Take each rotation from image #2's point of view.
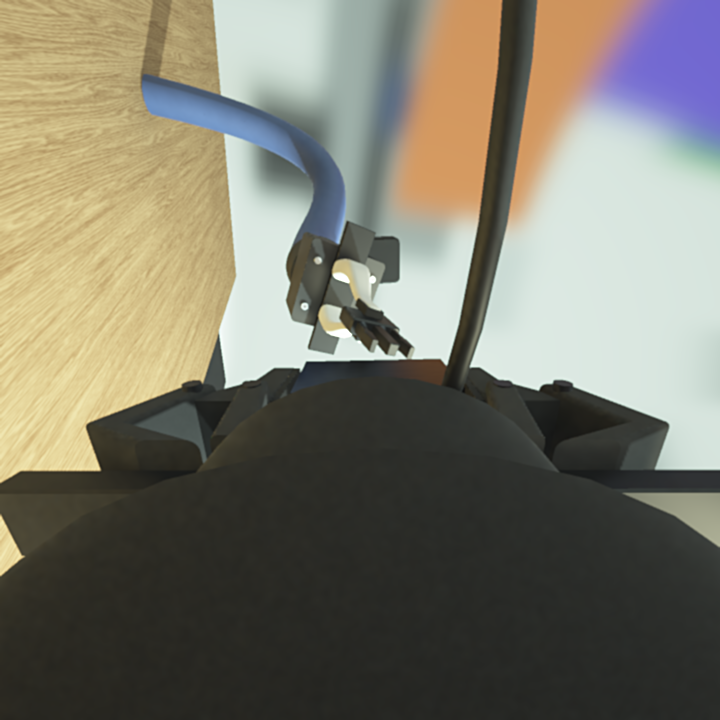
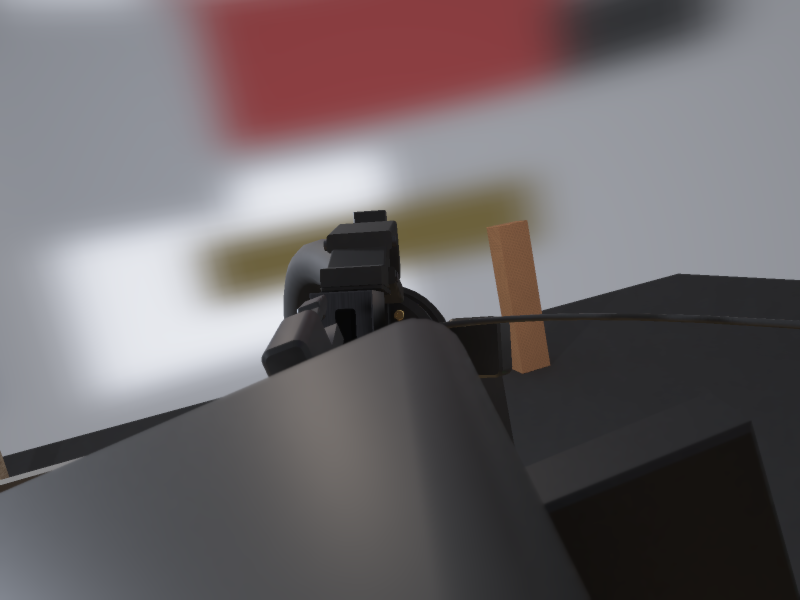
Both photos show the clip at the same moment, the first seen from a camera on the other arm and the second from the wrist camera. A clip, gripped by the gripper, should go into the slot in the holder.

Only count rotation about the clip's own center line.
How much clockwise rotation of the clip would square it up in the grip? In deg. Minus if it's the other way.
-2.6
